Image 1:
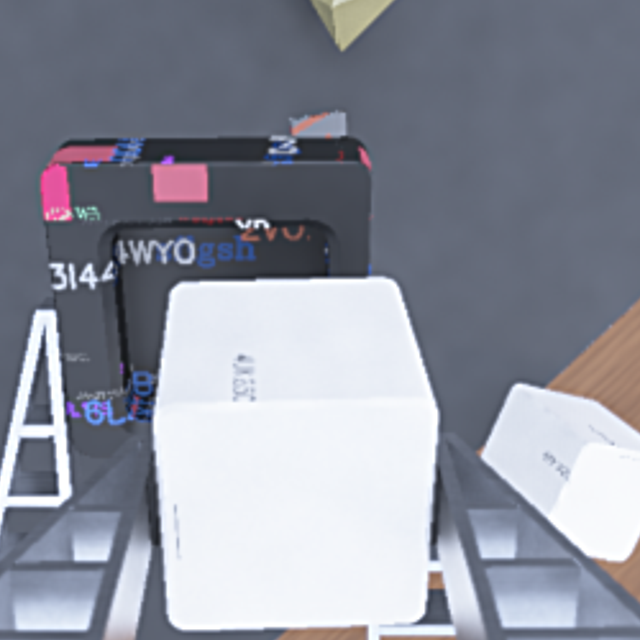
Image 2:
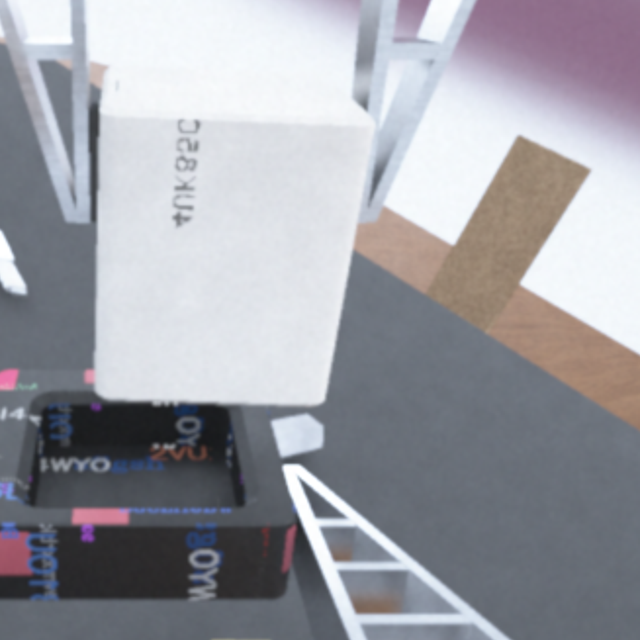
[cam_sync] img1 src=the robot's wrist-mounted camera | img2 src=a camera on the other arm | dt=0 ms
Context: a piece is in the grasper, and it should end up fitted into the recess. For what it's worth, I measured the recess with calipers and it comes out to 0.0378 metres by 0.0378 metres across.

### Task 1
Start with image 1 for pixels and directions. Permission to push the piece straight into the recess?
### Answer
Not yet. Swing the piece's rear end 2 degrees left, pivoting on its leading end. Move the piece 11.4 mm left. Then push it straight in.
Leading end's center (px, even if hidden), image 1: (285, 381)
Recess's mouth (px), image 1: (222, 333)
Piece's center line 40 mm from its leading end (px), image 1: (296, 514)
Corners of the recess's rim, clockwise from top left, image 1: (107, 232), (329, 230), (327, 425), (125, 427)
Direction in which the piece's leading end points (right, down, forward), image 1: [-0.03, -0.51, 0.86]
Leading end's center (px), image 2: (202, 355)
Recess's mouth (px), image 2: (135, 443)
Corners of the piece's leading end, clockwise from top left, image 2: (104, 312), (287, 318), (320, 407), (99, 399)
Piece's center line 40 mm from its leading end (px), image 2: (225, 106)
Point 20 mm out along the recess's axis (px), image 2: (136, 343)
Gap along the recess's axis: 18.0 mm
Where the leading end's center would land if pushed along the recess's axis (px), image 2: (197, 444)
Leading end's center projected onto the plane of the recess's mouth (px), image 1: (285, 336)
